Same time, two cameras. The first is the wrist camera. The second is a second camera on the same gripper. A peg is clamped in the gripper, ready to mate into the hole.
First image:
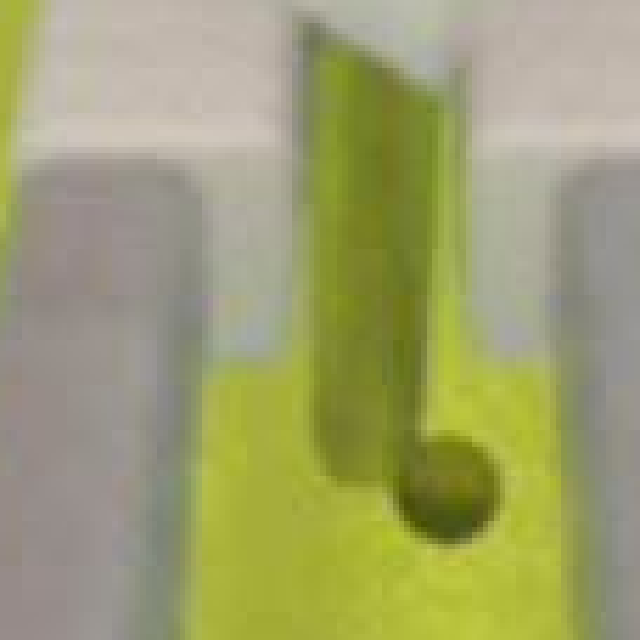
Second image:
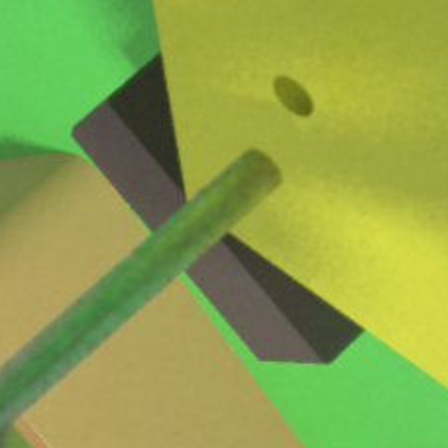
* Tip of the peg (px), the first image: [367, 436]
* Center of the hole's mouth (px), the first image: [447, 489]
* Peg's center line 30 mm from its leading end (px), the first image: [375, 110]
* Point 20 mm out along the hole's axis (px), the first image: [459, 305]
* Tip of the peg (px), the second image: [263, 167]
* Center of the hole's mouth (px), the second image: [293, 96]
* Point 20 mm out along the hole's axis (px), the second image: [146, 226]
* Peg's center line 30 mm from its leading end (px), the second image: [38, 366]
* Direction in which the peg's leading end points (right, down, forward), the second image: [0.75, -0.64, 0.15]
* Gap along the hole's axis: 6 mm
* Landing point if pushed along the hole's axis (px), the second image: [309, 126]
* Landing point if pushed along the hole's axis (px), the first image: [366, 490]
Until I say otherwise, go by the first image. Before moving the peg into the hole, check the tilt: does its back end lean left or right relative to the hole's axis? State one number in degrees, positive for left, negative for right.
-0.4
